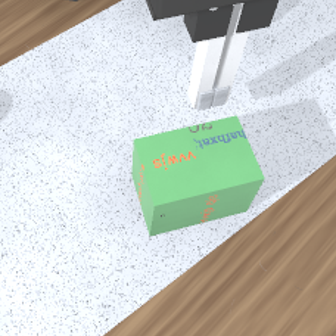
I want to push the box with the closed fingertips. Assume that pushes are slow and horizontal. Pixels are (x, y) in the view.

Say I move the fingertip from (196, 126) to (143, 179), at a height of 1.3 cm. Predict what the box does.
It slides, and turns counterclockwise by about 20° (seen from above).
